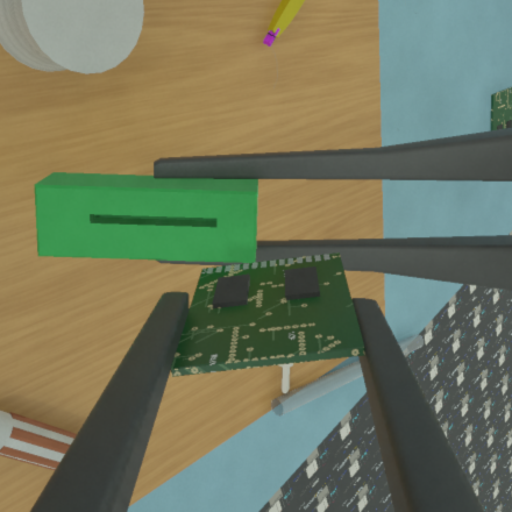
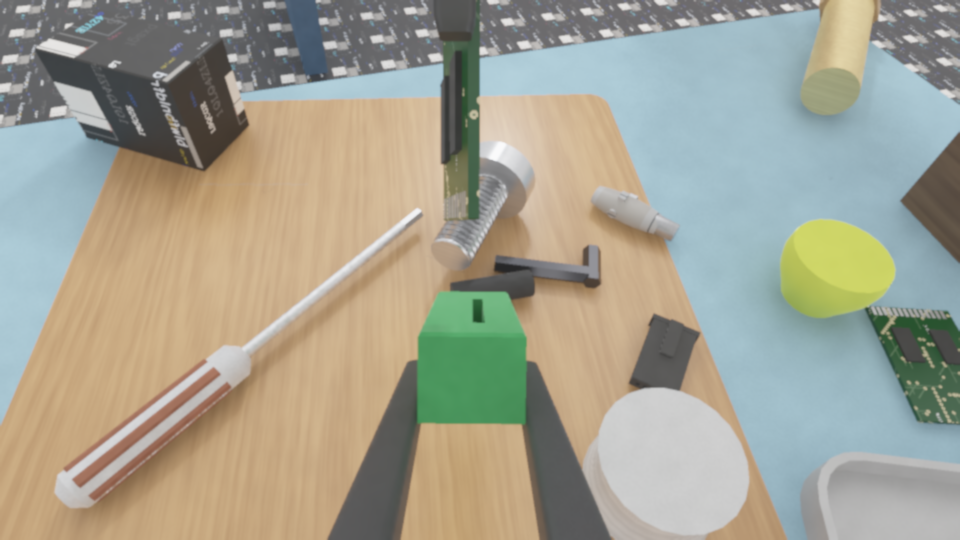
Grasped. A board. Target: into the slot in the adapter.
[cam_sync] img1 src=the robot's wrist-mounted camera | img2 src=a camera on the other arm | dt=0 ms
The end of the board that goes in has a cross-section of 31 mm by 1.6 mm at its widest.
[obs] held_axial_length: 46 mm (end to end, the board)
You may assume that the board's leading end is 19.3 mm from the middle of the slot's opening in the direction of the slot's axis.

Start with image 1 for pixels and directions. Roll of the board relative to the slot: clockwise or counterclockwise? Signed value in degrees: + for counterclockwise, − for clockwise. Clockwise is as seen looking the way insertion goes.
9
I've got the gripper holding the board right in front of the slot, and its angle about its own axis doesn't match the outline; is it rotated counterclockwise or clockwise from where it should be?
It's rotated 9° counterclockwise from where it should be.
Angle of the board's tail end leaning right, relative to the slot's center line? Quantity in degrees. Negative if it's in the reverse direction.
-1
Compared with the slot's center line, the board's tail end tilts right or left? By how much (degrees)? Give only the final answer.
Left, 1°
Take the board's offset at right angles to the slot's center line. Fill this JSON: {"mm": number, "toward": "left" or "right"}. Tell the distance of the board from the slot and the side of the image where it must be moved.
{"mm": 29.4, "toward": "left"}
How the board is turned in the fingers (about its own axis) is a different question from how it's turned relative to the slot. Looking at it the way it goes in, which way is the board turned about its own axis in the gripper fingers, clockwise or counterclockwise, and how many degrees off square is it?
9° counterclockwise
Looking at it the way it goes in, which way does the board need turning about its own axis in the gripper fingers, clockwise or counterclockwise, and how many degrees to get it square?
9° clockwise
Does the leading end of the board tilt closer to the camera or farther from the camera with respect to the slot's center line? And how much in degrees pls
Closer, 1°
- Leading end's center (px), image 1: [271, 263]
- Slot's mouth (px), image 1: [153, 220]
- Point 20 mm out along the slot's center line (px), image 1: [138, 245]
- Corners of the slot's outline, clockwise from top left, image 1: [89, 214], [217, 218], [217, 227], [89, 223]
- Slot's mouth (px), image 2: [478, 309]
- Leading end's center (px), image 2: [458, 220]
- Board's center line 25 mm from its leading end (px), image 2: [458, 61]
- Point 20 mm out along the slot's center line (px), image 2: [479, 216]
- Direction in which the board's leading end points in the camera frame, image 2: [0.00, 1.00, 0.08]
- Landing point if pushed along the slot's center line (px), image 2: [457, 337]
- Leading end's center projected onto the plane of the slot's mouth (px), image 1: [270, 238]
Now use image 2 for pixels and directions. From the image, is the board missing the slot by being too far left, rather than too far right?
Yes
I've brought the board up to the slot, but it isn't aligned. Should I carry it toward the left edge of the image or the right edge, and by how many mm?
The right edge, 3.8 mm
